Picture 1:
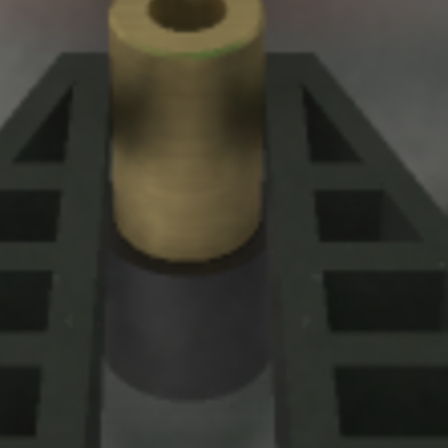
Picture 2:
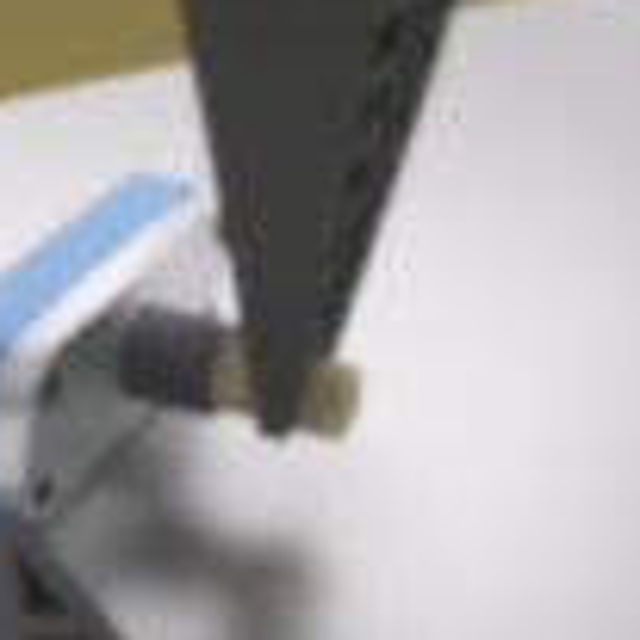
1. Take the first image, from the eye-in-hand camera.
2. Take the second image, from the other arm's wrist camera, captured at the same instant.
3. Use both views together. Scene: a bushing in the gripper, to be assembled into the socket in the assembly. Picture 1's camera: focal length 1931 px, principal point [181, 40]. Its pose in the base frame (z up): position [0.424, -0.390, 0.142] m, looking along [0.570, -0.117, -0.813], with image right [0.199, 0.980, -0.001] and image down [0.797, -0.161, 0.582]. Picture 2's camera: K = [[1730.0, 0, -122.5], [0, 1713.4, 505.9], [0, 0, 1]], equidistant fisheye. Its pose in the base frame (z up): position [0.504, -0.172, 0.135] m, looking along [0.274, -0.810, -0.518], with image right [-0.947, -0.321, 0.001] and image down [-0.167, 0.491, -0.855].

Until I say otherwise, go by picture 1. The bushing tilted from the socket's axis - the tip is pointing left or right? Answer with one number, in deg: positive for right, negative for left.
0
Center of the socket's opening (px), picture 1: [187, 214]
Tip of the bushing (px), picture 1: [187, 212]
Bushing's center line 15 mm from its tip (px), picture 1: [187, 69]
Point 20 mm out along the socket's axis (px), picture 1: [187, 20]
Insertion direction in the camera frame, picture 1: [0.00, 0.81, 0.58]
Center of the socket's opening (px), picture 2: [223, 371]
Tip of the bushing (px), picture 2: [224, 372]
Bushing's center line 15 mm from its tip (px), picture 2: [316, 395]
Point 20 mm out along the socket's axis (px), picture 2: [346, 402]
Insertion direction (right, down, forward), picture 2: [-0.87, -0.26, 0.43]
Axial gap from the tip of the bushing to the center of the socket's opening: 0 mm
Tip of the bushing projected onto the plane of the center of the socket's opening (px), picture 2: [223, 371]
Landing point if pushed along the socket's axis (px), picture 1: [187, 213]
